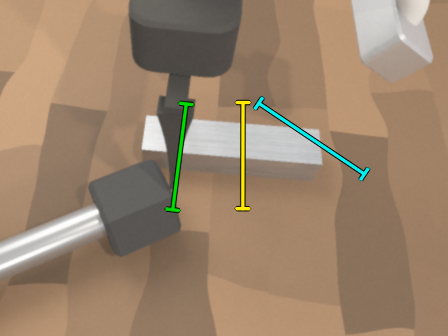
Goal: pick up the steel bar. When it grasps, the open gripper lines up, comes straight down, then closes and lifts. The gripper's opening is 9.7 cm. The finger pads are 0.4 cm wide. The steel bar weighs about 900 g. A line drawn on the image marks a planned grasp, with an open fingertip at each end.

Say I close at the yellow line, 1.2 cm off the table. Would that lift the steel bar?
Yes.
